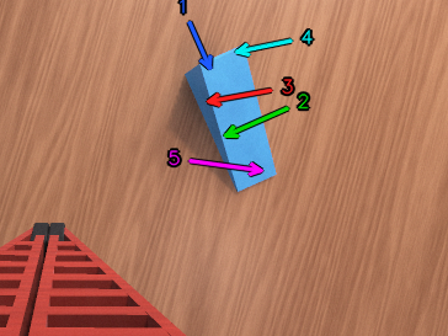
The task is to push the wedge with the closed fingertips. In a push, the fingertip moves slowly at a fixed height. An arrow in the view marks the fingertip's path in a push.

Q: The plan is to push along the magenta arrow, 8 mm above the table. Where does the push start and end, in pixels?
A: From [190, 161] to [260, 170]

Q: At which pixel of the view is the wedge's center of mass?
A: [228, 105]

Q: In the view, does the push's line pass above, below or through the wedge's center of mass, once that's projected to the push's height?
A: Below it

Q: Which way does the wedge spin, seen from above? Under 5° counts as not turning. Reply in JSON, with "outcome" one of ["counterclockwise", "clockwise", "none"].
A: {"outcome": "counterclockwise"}
